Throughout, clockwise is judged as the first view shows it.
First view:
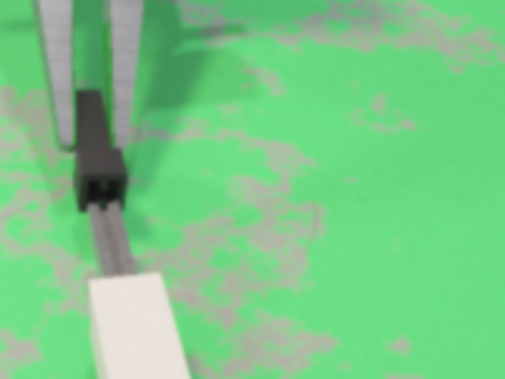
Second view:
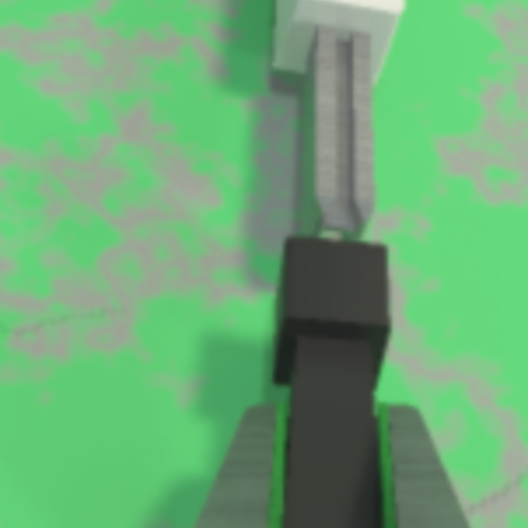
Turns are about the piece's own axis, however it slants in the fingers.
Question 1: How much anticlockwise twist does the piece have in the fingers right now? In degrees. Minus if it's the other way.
8

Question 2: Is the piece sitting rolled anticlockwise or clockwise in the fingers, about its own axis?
Anticlockwise
